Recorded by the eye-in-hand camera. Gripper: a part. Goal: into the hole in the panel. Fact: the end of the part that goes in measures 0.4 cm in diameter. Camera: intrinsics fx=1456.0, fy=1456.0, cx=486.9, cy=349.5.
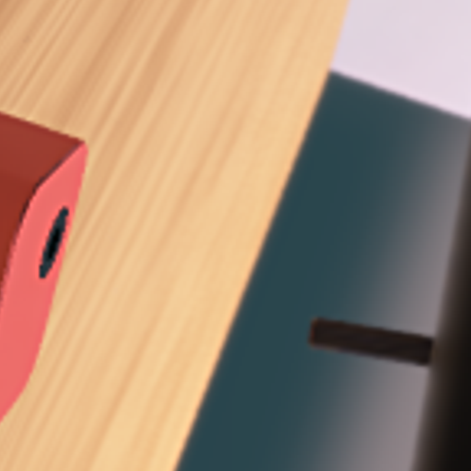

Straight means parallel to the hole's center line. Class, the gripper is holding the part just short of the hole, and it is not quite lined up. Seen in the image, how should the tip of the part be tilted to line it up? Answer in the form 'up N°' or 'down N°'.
up 9°
